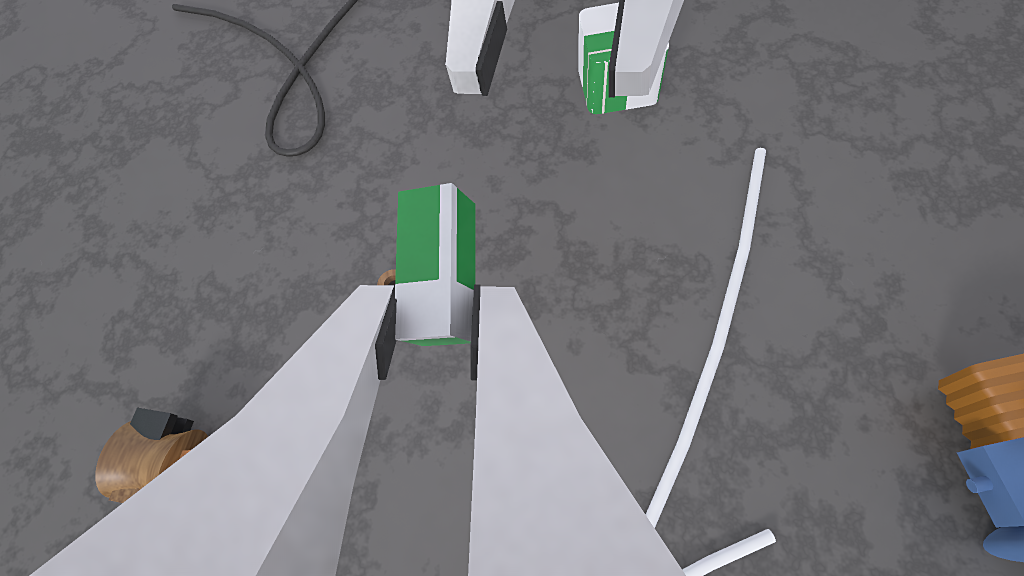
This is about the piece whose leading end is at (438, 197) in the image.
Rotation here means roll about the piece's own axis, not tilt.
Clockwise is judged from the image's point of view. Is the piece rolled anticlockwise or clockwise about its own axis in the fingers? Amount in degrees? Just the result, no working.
22 degrees anticlockwise
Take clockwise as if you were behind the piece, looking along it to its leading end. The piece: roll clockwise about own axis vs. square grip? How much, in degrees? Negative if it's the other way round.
-22
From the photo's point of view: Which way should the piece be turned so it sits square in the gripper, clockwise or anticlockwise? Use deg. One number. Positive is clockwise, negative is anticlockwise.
+22
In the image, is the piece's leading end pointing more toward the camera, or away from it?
away
